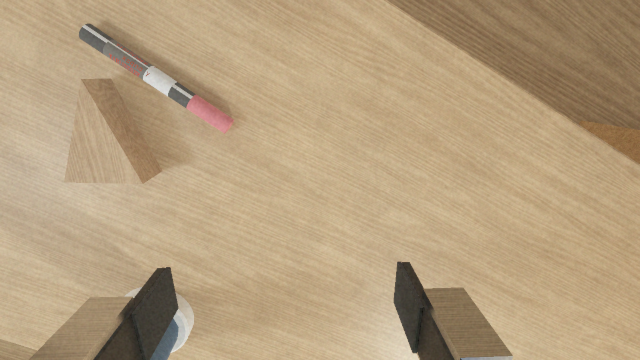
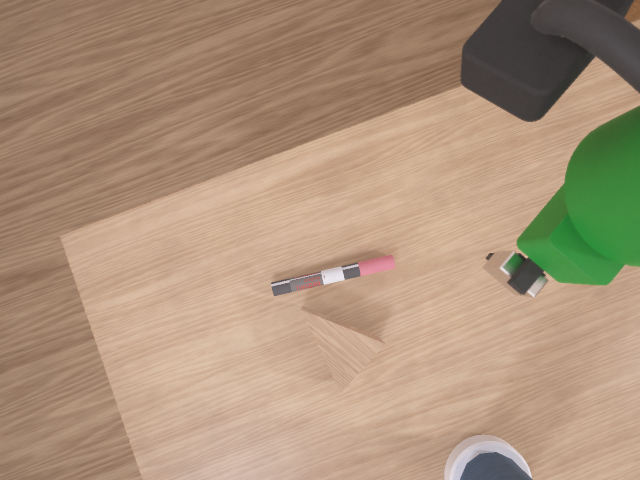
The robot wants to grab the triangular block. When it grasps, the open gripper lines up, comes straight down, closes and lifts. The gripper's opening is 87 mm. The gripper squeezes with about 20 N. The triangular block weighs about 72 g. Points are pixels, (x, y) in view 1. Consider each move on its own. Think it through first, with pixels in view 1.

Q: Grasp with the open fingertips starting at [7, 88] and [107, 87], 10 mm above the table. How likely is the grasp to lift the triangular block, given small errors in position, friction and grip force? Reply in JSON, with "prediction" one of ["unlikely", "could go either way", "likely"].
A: Way in: a finger hits the triangular block at [83, 82].
Answer: {"prediction": "unlikely"}

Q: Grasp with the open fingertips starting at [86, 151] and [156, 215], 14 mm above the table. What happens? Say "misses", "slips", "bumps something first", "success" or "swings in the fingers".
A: Way in: a finger hits the triangular block at [68, 155].
Answer: bumps something first
